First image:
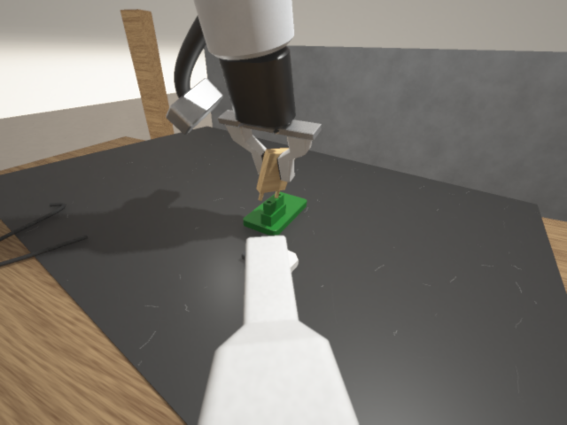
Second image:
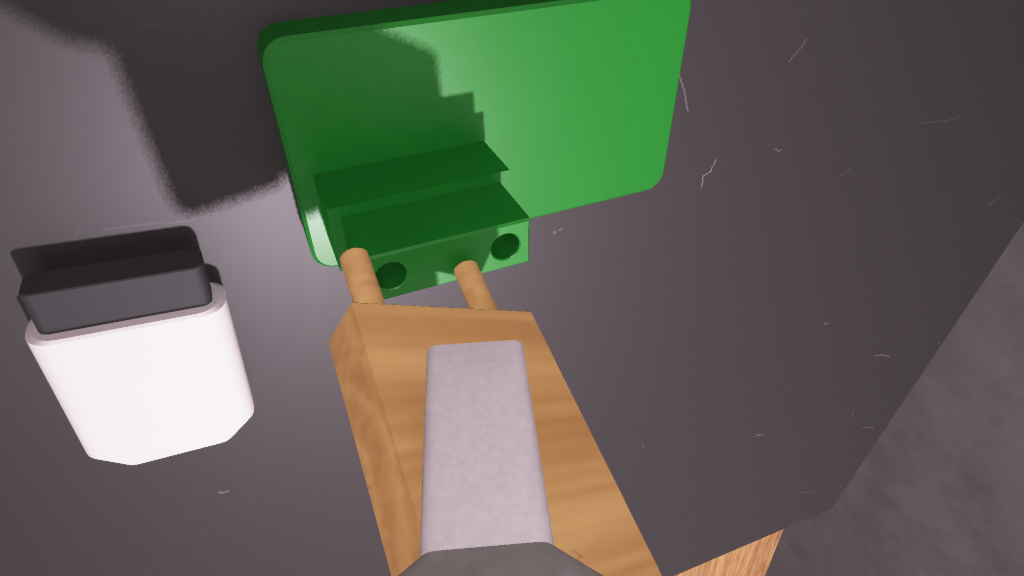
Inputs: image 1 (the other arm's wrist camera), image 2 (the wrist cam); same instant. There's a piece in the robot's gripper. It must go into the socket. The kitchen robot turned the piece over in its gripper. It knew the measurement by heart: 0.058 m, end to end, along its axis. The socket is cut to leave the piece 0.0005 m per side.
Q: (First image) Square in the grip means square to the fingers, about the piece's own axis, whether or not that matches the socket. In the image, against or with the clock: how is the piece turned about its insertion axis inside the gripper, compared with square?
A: with the clock
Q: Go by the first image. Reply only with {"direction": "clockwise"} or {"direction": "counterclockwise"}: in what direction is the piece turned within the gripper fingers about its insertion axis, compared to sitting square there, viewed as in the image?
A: {"direction": "clockwise"}
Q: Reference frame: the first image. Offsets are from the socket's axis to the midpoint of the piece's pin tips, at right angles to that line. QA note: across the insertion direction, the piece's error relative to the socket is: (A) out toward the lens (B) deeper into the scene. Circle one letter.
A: A
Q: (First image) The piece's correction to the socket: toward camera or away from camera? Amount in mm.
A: Away from camera, 4.0 mm.
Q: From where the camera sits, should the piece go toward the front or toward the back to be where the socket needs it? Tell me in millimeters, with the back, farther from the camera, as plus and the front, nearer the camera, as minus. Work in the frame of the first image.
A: +4.0 mm
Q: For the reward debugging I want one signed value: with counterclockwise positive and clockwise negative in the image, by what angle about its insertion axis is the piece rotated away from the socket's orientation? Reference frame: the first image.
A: -28°
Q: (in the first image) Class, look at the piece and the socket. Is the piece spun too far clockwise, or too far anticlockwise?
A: clockwise
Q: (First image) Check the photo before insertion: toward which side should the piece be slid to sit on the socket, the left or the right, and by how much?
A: The right, 6.2 mm
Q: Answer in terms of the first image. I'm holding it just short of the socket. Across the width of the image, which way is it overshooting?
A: To the left.
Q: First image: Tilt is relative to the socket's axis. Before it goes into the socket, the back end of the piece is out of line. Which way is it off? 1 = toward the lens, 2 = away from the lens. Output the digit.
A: 1
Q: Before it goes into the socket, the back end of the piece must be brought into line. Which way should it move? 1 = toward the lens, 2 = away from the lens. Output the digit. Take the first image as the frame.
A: 2
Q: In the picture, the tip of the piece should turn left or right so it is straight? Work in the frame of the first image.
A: right
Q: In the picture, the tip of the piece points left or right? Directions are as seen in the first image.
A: left
